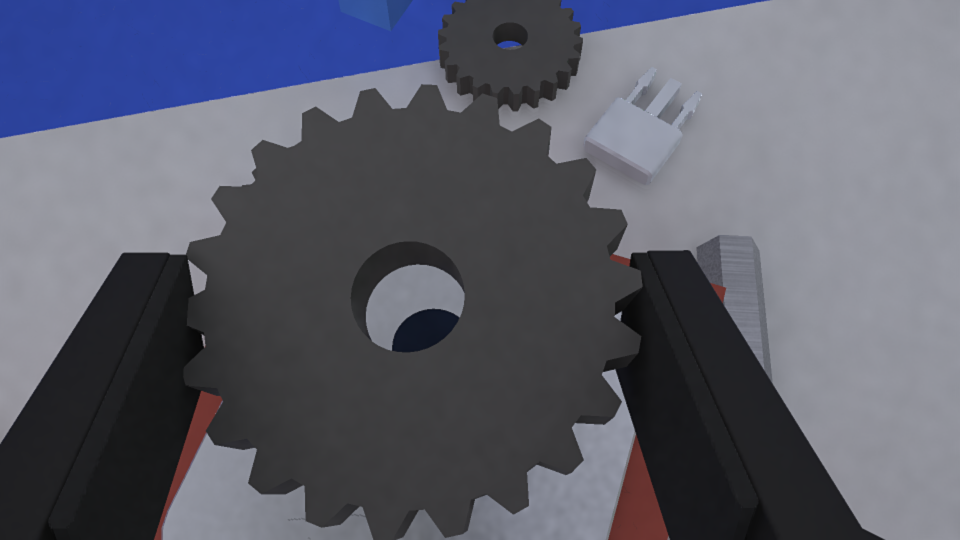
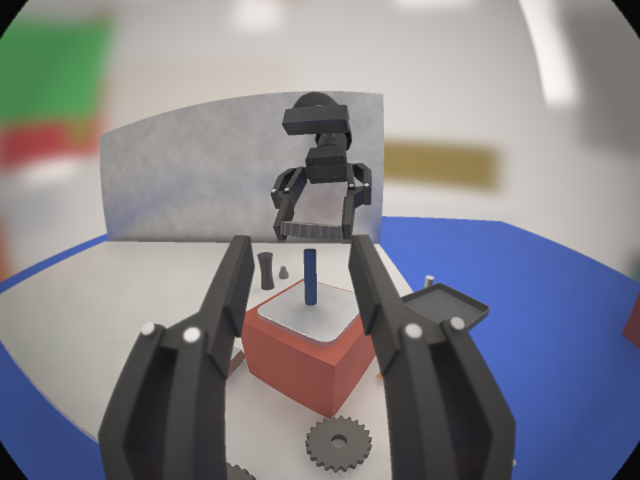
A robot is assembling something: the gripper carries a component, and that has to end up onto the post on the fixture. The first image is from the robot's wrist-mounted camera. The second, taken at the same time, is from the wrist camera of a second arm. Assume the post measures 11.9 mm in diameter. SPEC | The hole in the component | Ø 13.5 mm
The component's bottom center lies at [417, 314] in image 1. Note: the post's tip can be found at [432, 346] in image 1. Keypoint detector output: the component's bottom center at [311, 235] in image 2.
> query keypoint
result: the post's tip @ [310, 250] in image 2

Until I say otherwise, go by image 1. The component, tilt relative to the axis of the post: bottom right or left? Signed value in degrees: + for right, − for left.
4.0

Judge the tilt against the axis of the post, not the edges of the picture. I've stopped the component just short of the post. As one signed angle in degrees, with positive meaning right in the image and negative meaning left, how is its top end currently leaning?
-4.0°

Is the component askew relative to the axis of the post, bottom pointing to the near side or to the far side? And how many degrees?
10.3° to the far side

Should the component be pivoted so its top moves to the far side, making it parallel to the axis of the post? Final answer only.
yes

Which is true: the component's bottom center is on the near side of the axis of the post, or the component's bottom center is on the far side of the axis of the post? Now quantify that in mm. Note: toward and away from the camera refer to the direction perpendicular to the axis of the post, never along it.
0.6 mm to the near side

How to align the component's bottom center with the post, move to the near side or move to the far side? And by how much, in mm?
0.6 mm to the far side
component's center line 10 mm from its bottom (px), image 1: [407, 296]
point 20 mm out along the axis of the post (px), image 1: [424, 288]
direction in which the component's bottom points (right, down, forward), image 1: [0.04, 0.26, 0.96]
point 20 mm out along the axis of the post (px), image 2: [309, 228]
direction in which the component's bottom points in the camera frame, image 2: [-0.08, 0.99, 0.10]
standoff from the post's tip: 13.6 mm
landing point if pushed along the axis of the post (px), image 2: [311, 250]
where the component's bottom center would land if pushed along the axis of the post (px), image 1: [424, 351]

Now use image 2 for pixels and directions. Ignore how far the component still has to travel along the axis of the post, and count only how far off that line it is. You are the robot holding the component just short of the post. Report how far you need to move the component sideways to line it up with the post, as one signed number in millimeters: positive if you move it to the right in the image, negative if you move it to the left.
-1.4 mm
